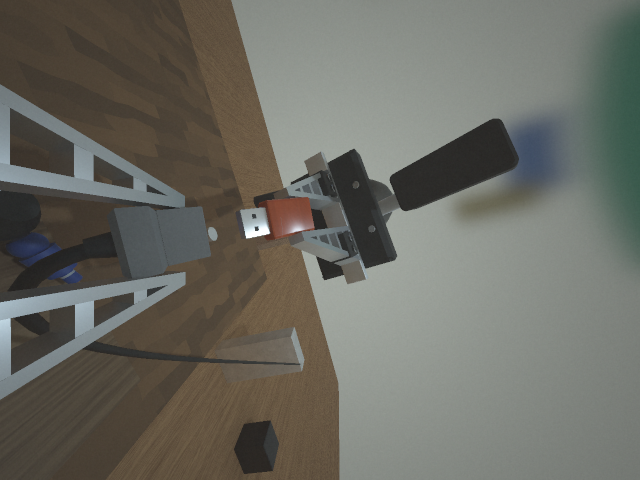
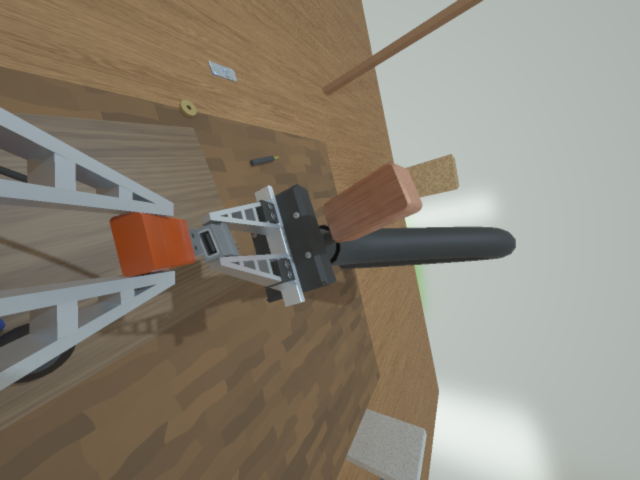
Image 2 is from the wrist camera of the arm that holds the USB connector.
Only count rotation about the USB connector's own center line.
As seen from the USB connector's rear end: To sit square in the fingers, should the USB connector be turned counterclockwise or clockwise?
Clockwise
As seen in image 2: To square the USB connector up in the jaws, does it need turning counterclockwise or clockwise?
Clockwise
